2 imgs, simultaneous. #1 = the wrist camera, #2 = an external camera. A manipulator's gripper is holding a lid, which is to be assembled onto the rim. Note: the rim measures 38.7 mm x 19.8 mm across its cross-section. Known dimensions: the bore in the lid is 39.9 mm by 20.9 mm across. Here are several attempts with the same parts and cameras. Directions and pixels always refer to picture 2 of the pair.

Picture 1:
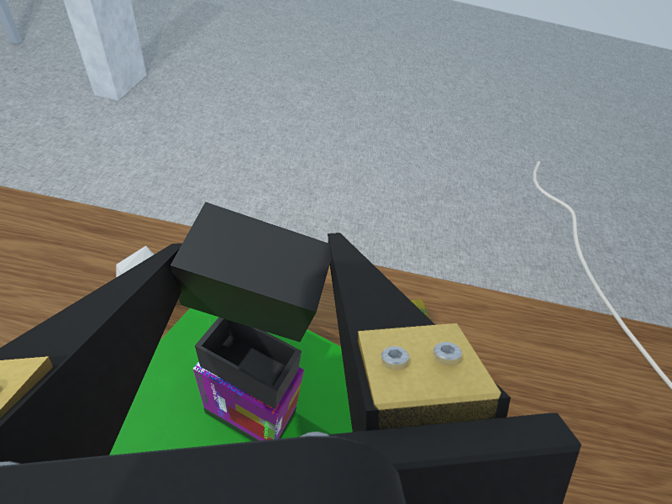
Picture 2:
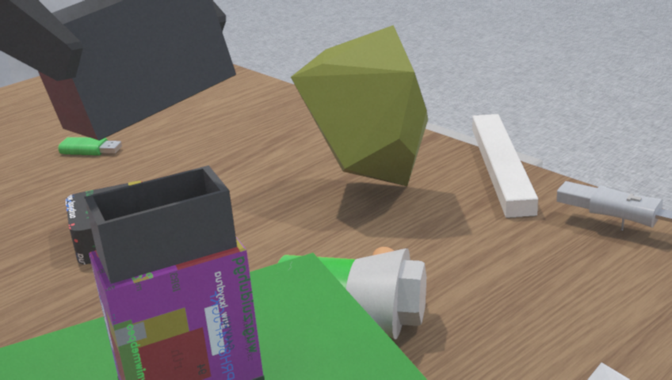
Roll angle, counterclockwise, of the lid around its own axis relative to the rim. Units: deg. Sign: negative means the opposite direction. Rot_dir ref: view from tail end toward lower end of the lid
14

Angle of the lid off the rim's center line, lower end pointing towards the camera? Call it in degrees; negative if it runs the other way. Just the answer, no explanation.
5

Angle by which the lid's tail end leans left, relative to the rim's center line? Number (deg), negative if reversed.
10

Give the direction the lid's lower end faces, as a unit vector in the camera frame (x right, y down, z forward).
[0.26, 0.87, 0.41]

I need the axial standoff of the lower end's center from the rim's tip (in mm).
30.4 mm

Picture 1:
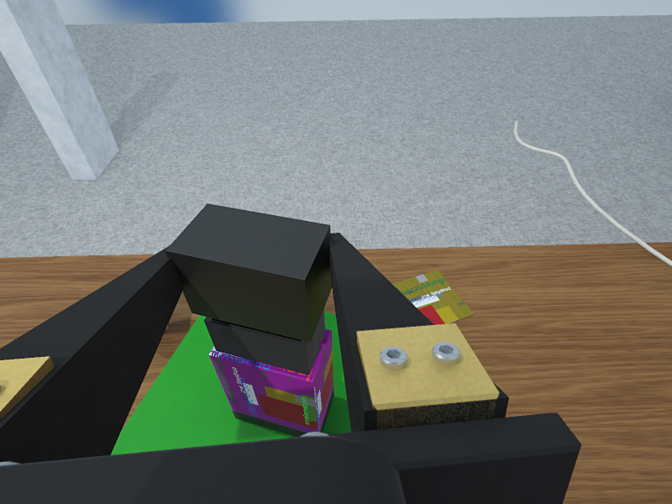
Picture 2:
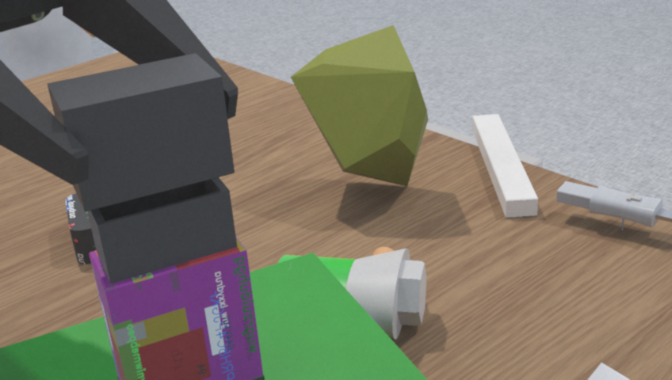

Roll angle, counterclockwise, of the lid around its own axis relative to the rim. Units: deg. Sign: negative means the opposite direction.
0

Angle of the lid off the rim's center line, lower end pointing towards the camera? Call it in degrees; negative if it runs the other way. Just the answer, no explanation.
0

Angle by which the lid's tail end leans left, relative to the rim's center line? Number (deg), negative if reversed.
0

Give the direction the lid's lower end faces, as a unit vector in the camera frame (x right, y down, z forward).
[0.07, 0.88, 0.46]

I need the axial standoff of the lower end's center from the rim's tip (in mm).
5.9 mm
